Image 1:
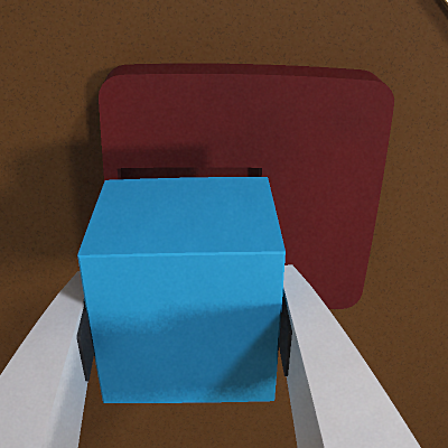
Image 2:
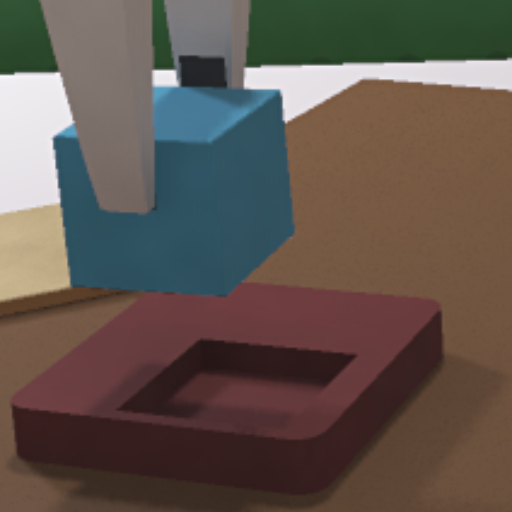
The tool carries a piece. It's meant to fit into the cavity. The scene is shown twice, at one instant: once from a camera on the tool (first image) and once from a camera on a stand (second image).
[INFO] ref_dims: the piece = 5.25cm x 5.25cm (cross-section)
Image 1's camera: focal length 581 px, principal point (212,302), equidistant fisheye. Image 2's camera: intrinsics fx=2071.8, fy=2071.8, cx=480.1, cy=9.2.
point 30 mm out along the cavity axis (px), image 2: (232,293)
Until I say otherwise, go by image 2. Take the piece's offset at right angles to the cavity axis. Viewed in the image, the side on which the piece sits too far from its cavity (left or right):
Left
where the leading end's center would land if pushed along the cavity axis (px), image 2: (195,377)
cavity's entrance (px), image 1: (189,230)
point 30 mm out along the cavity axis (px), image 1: (189,269)
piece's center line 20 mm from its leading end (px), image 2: (179,200)
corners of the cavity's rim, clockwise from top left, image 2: (115,410), (200,338), (358,354), (284,429)
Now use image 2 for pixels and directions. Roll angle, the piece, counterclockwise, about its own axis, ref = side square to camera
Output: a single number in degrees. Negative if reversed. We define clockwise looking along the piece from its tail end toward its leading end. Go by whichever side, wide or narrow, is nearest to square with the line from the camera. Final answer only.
-28
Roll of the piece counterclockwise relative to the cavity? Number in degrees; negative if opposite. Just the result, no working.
2
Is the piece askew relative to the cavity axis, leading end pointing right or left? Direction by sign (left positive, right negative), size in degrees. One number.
-1
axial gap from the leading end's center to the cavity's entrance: 39.8 mm
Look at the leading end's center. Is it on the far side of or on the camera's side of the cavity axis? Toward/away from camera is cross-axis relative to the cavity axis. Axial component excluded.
far side
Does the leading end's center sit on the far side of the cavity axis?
yes
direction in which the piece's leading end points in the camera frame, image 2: [0.07, 0.96, 0.25]
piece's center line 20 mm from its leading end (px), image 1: (187,279)
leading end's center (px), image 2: (185,260)
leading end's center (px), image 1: (188,247)
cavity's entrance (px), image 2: (239,381)
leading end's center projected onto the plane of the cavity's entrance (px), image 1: (189,197)
